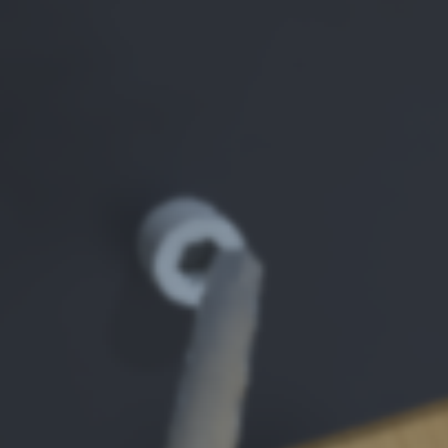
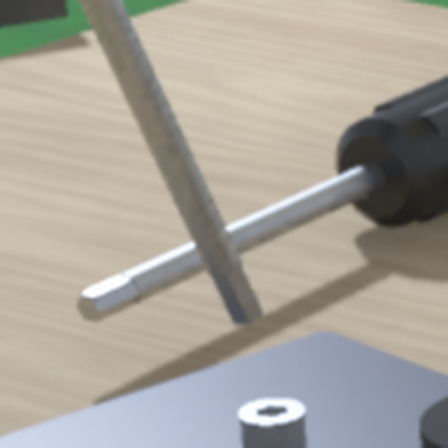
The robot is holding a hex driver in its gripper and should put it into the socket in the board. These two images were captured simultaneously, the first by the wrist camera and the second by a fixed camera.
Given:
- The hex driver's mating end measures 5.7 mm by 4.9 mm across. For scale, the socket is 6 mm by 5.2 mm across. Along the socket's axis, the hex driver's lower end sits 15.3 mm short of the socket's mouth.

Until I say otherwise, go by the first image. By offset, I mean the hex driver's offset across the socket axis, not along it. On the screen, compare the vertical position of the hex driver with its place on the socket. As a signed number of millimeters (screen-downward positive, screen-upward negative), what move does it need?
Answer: +4 mm
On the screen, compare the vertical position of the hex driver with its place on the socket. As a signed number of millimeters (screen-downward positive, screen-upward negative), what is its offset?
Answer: -4 mm
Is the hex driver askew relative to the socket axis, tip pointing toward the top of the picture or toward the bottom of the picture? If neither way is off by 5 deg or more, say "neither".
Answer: neither
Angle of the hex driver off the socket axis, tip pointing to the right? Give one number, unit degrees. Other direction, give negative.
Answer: +21
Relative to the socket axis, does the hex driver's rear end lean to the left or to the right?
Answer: left
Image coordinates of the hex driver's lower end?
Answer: [235, 269]
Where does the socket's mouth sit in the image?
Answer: [201, 261]
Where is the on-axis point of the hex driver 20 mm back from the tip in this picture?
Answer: [220, 345]
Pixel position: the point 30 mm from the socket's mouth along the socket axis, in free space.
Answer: [287, 350]
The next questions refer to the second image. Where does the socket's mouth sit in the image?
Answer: [271, 411]
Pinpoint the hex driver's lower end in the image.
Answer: [247, 316]
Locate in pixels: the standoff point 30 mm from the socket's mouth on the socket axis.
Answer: [258, 234]
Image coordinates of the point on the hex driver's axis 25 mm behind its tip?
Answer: [189, 190]
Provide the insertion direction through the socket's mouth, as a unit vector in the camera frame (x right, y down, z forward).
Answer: [0.00, 0.93, 0.36]
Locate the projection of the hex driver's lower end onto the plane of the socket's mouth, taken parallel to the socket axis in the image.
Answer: [254, 405]
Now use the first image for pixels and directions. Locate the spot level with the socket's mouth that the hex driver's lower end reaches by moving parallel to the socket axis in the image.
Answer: [193, 227]
